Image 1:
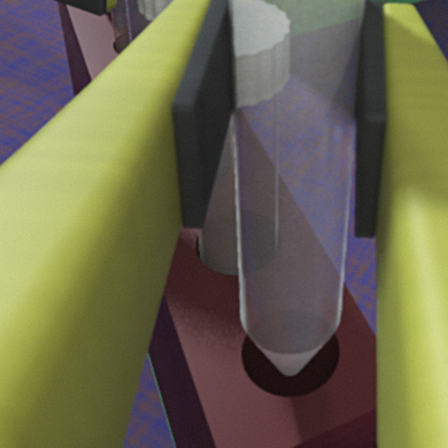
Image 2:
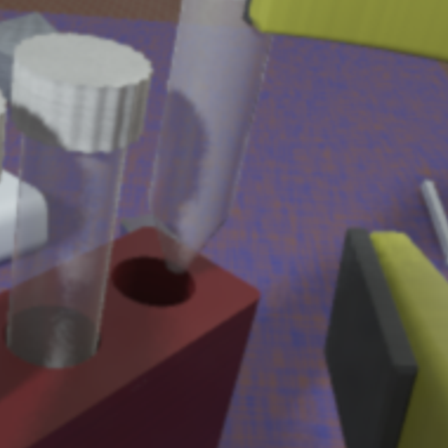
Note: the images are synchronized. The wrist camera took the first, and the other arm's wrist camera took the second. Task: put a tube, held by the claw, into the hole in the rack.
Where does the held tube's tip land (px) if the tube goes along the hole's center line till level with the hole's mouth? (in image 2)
[174, 278]
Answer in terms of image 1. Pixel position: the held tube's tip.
[289, 364]
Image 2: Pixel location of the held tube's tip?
[176, 266]
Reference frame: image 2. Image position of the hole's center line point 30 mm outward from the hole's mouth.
[178, 149]
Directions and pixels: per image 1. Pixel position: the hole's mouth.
[290, 350]
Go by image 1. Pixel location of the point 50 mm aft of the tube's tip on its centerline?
[294, 139]
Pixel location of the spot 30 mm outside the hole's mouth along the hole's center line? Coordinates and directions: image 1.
[293, 232]
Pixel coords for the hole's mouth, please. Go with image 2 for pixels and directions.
[153, 280]
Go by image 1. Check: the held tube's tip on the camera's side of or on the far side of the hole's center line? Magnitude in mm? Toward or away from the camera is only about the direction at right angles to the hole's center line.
camera's side, 5 mm
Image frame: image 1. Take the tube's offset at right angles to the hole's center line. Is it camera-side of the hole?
Yes.
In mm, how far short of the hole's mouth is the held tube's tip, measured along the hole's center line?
3 mm
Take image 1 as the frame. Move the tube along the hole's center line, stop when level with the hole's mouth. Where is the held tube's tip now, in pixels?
[289, 375]
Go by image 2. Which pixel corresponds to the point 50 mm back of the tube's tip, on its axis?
[226, 29]
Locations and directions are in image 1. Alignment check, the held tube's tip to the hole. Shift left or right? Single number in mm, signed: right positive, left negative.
0
